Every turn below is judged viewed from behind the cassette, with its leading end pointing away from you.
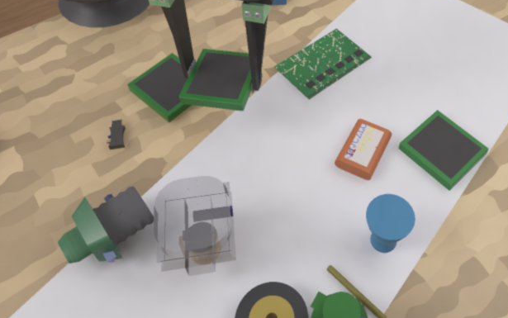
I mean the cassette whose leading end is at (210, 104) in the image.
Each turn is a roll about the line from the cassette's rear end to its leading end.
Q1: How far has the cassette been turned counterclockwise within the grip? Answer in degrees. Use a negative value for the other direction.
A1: -6
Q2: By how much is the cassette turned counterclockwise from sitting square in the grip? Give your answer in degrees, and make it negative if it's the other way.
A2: -6
